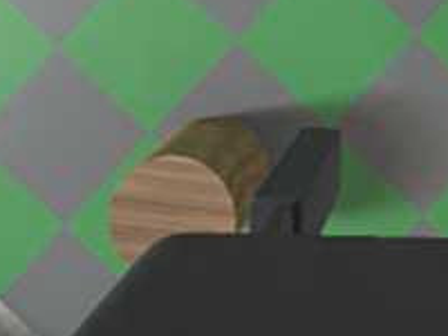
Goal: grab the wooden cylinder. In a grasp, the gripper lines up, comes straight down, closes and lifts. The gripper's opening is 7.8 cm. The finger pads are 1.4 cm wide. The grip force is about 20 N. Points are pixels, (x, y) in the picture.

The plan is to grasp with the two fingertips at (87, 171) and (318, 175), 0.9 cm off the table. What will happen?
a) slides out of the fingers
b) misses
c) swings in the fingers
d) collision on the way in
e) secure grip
e
